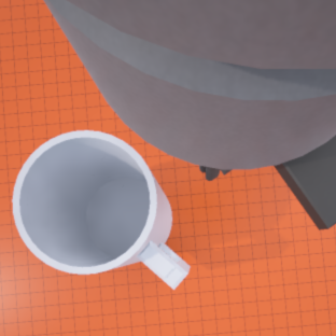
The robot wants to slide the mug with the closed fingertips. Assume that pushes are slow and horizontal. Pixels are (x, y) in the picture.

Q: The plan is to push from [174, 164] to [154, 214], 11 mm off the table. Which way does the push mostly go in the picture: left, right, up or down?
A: down

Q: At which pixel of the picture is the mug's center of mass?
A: [120, 219]

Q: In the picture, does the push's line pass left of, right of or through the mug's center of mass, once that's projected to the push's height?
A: Right of it

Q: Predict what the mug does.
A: It slides, and turns clockwise by about 15° (seen from above).
